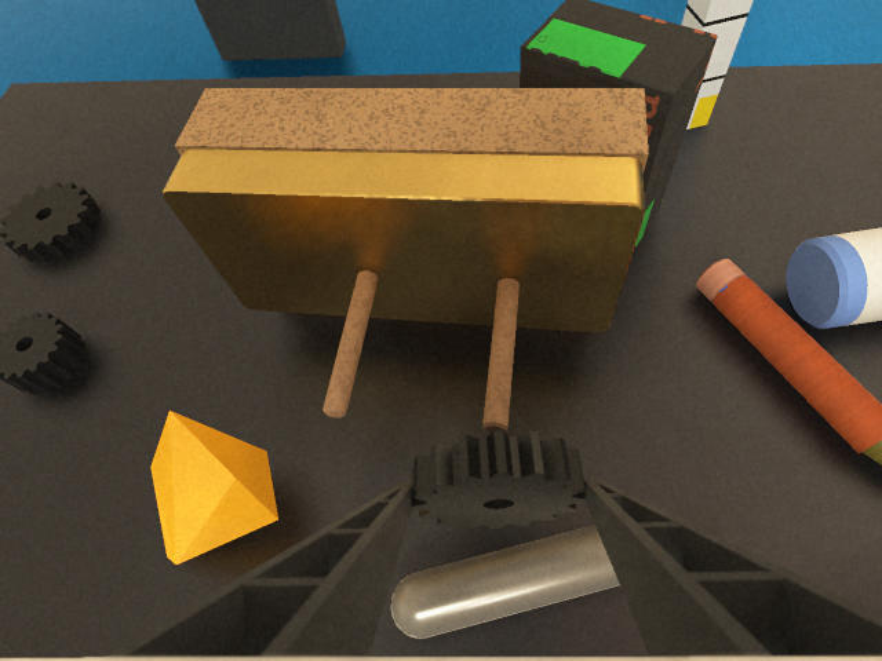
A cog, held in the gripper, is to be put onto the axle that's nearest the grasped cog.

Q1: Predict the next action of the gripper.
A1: Tilt the cog's back end 10° left and 5° away from the camera, pivoting on its leading end. Move the cog 1 mm left. Then push it straight on.
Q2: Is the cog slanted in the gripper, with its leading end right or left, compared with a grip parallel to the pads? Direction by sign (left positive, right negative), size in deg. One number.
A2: 2
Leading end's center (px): [495, 466]
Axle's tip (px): [494, 429]
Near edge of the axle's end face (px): [495, 426]
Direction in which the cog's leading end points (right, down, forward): [-0.03, -0.82, 0.58]
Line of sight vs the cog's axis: 69°
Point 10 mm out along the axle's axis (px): [491, 461]
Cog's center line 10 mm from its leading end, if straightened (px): [492, 500]
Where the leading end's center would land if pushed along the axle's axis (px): [498, 430]
